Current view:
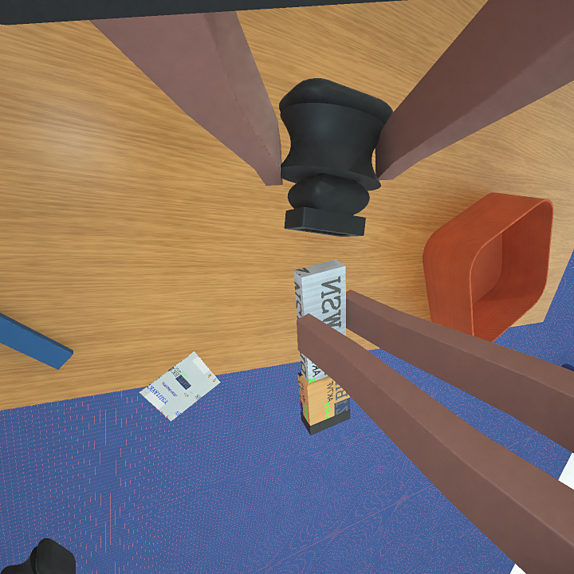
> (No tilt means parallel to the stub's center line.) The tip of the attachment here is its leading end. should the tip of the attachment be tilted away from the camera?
yes
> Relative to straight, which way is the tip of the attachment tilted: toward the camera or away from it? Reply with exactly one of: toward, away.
toward
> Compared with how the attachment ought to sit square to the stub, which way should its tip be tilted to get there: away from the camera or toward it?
Away from the camera
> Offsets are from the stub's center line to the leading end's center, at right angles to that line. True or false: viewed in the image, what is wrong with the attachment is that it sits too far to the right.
True
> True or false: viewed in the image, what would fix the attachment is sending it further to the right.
False
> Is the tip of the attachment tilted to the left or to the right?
The tip is tilted to the left.
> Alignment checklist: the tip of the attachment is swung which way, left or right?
left
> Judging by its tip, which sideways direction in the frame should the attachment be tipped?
Right
